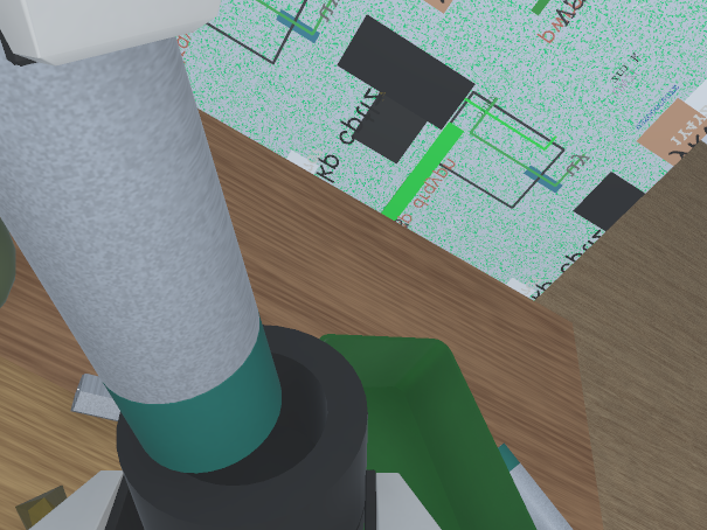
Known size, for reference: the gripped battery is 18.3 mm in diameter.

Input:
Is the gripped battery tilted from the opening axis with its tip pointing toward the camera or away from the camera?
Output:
Away

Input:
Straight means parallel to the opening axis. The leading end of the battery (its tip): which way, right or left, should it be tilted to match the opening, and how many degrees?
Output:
Left, 7°

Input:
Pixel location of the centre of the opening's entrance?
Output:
(244, 412)

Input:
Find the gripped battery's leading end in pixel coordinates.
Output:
(210, 407)

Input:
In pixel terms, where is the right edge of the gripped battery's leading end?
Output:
(280, 386)

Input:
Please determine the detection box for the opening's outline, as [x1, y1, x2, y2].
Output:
[159, 351, 327, 485]

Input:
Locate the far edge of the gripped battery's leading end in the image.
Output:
(201, 353)

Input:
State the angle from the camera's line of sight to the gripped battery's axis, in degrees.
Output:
37°

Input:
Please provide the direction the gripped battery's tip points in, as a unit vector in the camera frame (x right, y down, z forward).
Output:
[0.08, 0.69, 0.72]

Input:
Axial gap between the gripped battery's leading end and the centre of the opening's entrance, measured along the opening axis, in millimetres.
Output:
1 mm

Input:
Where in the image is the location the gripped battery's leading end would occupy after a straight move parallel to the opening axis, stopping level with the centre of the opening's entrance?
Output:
(211, 413)

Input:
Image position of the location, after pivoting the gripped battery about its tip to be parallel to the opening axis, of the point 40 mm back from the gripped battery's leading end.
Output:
(150, 123)
